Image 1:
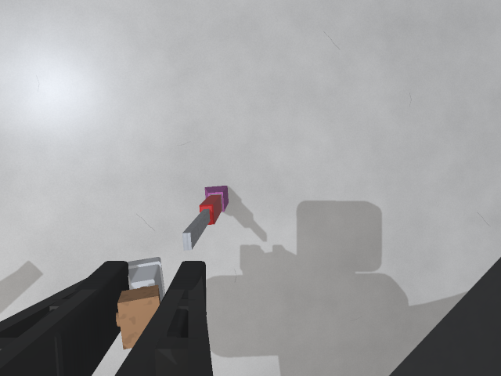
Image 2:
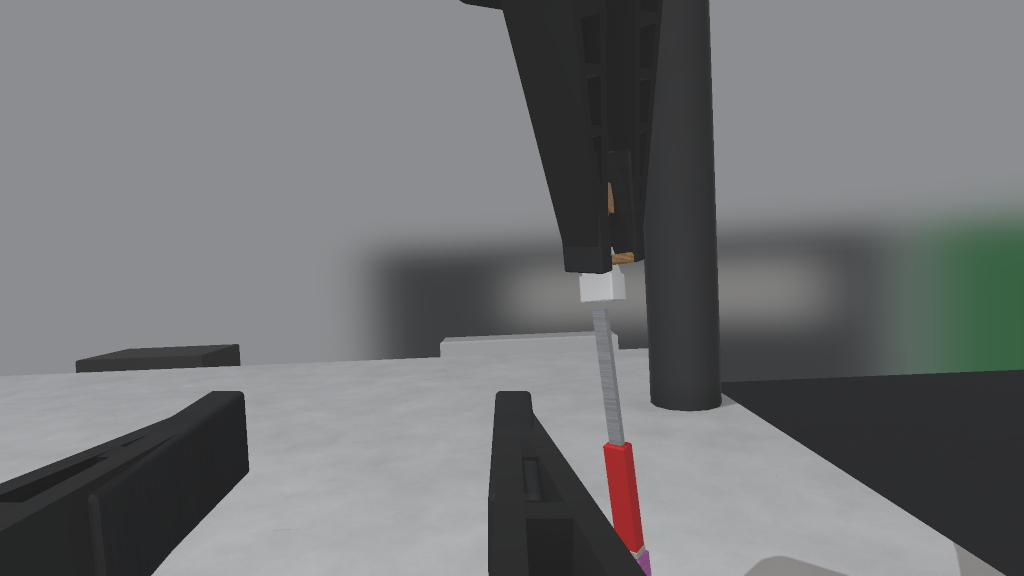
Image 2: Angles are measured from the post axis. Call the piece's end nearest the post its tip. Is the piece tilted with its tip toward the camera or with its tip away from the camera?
It's tilted 15° with its tip toward the camera.
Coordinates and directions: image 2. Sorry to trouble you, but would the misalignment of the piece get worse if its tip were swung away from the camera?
No
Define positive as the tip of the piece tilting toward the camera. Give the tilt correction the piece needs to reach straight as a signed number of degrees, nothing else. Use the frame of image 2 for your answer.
-15
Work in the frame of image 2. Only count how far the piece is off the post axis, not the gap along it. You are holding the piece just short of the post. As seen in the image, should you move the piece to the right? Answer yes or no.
No
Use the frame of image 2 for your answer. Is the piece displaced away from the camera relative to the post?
No
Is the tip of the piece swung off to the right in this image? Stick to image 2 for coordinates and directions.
No.
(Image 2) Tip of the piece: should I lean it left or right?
Right.
